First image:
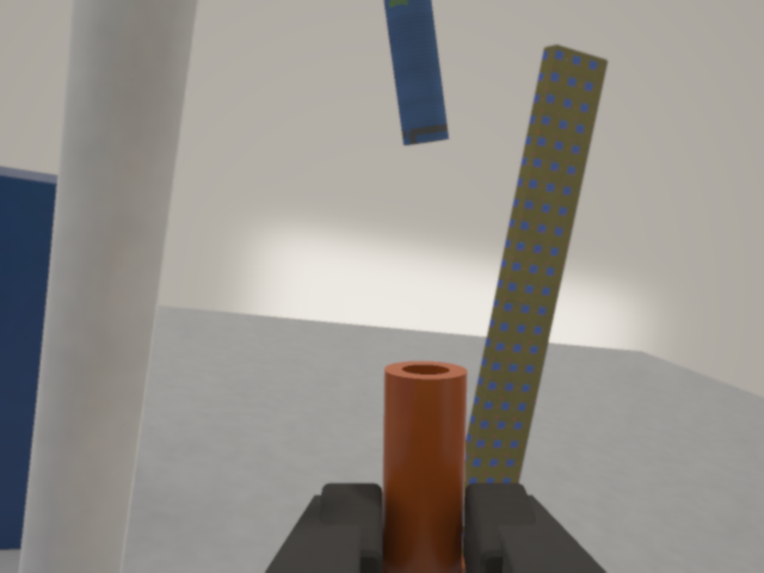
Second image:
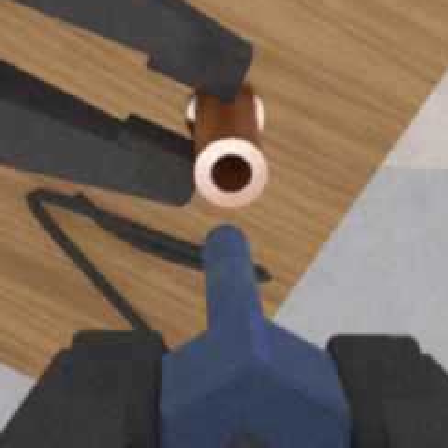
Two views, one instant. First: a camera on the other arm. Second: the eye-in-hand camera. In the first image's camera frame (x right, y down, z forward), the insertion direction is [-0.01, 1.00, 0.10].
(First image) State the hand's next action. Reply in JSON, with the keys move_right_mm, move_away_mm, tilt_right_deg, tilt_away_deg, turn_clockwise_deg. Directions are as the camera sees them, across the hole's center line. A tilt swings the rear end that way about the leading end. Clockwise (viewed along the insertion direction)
{"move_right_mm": 0.5, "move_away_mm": 2.2, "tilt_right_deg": 9, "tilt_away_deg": 4, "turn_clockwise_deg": 0}
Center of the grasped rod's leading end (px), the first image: (426, 142)
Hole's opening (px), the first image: (425, 369)
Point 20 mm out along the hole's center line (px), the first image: (428, 213)
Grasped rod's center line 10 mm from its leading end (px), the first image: (415, 58)
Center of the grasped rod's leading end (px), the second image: (225, 247)
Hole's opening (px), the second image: (231, 173)
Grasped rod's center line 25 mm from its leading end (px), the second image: (234, 313)
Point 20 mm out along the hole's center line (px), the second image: (236, 228)
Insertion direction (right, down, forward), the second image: [0.00, -0.21, 0.98]
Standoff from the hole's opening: 28.7 mm
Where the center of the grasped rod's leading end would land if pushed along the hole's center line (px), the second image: (219, 164)
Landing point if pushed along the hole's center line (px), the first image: (421, 373)
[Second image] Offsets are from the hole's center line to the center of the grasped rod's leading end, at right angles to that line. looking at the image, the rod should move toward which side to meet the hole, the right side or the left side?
the right side
